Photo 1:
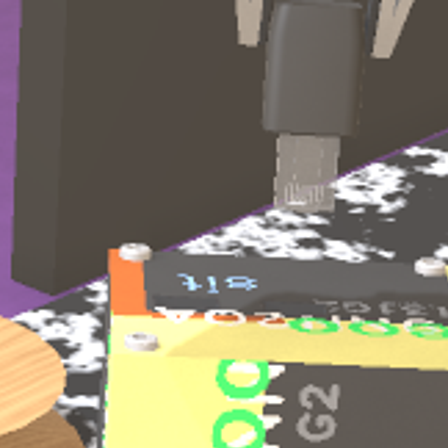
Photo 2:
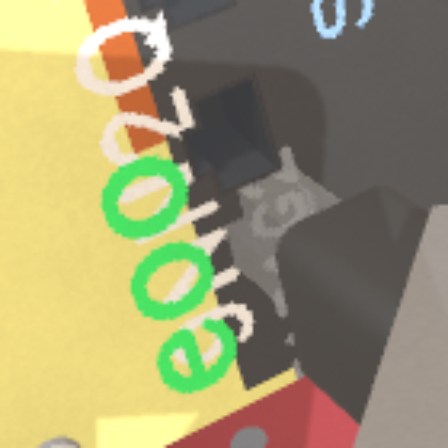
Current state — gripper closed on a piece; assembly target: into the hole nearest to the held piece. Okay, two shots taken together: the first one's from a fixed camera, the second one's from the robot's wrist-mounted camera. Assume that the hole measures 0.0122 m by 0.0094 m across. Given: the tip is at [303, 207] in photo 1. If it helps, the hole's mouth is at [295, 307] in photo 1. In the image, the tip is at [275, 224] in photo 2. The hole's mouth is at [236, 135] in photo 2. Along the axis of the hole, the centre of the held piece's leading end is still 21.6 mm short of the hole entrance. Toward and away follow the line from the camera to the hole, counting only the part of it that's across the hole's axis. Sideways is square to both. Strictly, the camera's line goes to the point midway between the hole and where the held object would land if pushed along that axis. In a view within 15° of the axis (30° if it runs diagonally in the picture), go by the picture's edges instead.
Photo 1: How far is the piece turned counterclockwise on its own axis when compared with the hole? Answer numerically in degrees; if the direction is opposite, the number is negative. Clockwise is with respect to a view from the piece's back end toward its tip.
-3
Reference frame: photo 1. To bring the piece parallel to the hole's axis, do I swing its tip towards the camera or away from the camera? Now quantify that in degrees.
Away, 4 degrees
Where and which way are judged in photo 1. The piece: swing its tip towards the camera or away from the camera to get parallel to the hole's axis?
Away
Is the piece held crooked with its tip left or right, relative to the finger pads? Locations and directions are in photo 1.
Right
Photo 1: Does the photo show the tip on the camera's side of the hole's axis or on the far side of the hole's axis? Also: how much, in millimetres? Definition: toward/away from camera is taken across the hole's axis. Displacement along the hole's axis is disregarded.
Camera's side, 4.9 mm
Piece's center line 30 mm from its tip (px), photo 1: [315, 52]
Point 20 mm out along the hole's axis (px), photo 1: [303, 209]
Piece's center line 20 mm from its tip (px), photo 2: [375, 303]
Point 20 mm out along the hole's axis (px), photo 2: [310, 203]
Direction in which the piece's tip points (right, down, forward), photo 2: [-0.58, -0.36, 0.74]
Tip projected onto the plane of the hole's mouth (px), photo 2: [198, 148]
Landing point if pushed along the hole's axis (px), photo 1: [294, 314]
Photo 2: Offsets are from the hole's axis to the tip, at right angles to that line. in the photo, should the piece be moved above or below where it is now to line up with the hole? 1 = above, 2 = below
1
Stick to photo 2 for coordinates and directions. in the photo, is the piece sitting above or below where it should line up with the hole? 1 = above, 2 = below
2
